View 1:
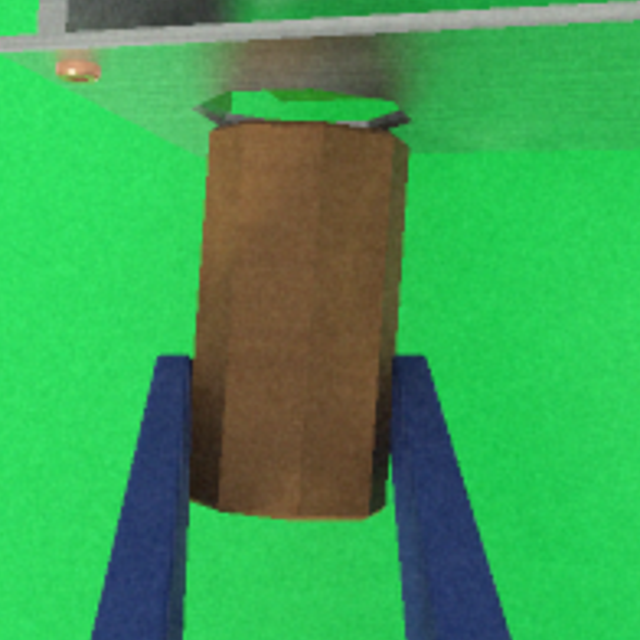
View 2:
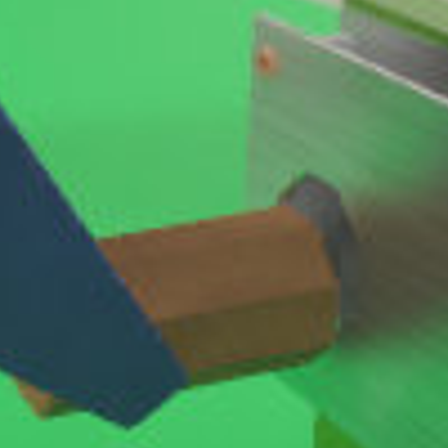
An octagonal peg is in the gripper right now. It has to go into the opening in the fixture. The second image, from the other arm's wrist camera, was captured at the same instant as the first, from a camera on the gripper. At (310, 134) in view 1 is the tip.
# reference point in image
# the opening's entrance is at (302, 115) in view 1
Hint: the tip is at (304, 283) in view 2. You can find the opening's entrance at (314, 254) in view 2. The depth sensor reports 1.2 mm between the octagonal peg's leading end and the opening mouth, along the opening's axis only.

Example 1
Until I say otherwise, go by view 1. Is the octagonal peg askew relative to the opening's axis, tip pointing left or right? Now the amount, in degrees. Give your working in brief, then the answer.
Tip at (310, 134)
30 mm back along its center line: (291, 412)
If it were straight, that would be at (298, 413)
The difference has a component of 6.8 px left
At about 9.4 px/mm, that's 6.8 / 9.4 = 0.7 mm
Its back end leans asin(0.7 / 30) = 1° that way, so its tip points right
Answer: Right, 1 degree
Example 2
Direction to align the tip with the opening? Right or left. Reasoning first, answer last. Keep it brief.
Tip at (310, 134), opening at (302, 115)
Gap along the axis ≈ 1.2 mm
Pushed straight in, it lands at (311, 123)
Its miss has a component of 9.1 px right
Scale that way ≈ 9.37 px/mm
Offset = 9.1 / 9.37 = 1.0 mm
Answer: Left
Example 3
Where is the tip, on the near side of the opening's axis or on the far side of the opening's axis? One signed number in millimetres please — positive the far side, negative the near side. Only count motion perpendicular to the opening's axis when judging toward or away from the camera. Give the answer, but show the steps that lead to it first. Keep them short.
View 1: tip at (310, 134), opening at (302, 115)
View 2: tip at (304, 283), opening at (314, 254)
Let g be the gap along the axis, d the offset away from view 1's camera, and s the offset to the right in view 1
s ≈ 1.0 mm
In view 1 it looks 2.0 mm out along the axis: 0.98 g + 0.22 d = 2.0
In view 2 it looks 3.6 mm across the axis (down is positive): 0.74 d + 0.67 s = 3.6
Solving: g = 1.2 mm, d = 4.0 mm
Answer: 4.0
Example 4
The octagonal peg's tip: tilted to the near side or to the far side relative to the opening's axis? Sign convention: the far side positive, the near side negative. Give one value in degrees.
-4
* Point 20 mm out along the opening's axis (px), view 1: (293, 304)
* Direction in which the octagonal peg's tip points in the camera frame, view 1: [0.07, -1.00, 0.04]
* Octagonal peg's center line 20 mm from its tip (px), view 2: (167, 309)
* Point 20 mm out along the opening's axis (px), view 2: (180, 274)
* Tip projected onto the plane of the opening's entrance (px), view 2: (311, 282)
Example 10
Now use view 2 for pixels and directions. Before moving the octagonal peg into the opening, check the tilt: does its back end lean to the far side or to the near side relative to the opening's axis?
Far side
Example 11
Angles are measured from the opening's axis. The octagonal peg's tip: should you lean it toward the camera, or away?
away
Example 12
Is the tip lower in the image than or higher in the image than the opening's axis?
Lower
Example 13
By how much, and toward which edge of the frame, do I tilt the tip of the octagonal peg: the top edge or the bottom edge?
2° toward the bottom edge
